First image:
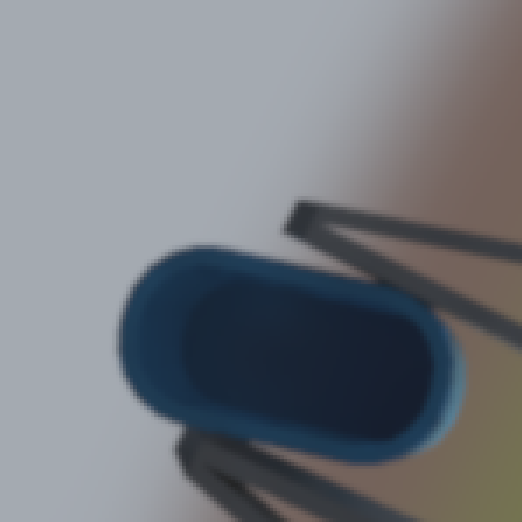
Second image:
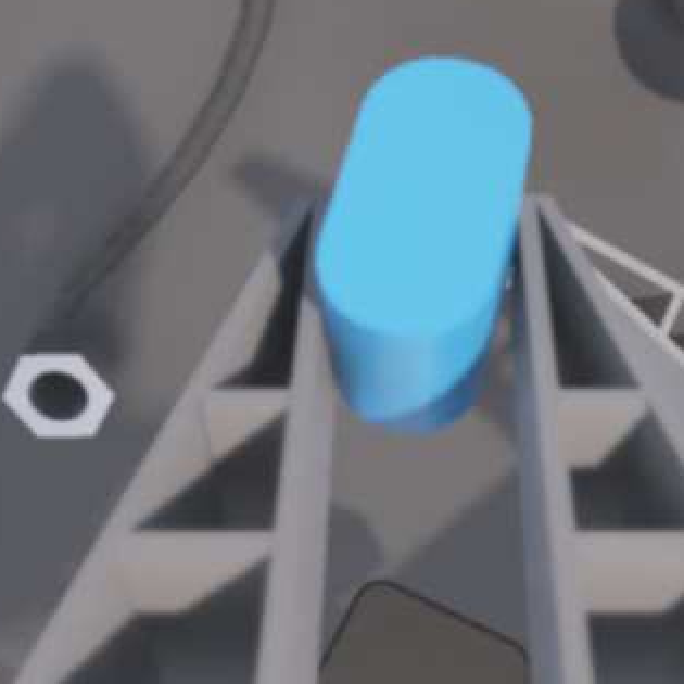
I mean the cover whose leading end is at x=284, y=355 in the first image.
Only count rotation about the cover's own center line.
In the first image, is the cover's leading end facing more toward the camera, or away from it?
toward
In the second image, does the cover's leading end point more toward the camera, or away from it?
away
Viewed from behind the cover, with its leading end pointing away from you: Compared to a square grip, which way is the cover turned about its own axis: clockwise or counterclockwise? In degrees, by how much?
clockwise, 13°
